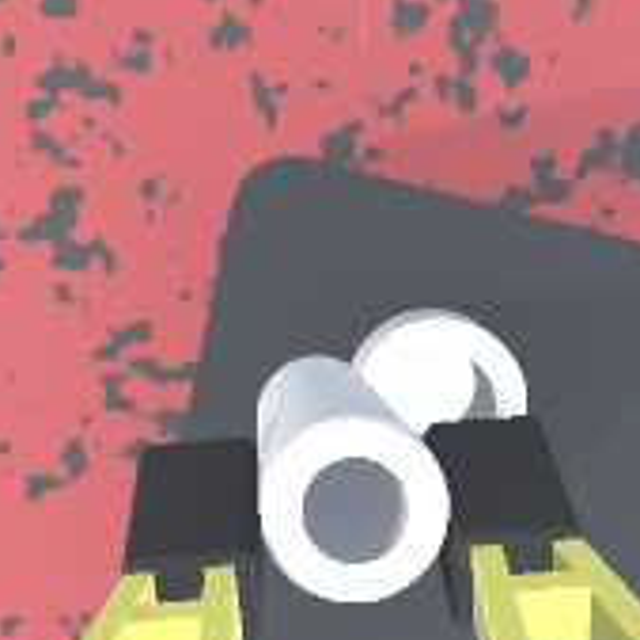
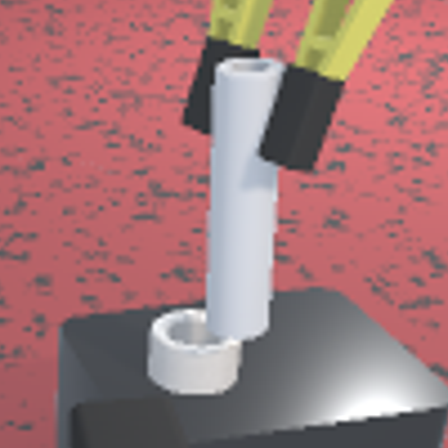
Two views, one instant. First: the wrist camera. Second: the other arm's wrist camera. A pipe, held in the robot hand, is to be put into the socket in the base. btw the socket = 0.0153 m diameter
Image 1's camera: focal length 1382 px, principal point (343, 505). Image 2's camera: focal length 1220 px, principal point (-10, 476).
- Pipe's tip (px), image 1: (317, 417)
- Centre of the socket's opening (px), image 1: (438, 409)
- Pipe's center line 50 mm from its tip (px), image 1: (344, 484)
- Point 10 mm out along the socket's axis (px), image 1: (446, 422)
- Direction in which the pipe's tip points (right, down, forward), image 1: [-0.07, -0.18, 0.98]
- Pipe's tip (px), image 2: (236, 325)
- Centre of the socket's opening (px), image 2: (196, 329)
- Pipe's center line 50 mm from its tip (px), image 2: (246, 124)
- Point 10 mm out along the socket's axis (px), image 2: (200, 294)
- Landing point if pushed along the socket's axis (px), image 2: (232, 356)
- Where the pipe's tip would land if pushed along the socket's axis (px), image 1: (316, 405)
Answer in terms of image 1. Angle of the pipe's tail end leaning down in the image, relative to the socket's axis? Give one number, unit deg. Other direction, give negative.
-3
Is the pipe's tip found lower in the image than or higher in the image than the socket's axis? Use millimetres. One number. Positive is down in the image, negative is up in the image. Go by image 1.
-0.5
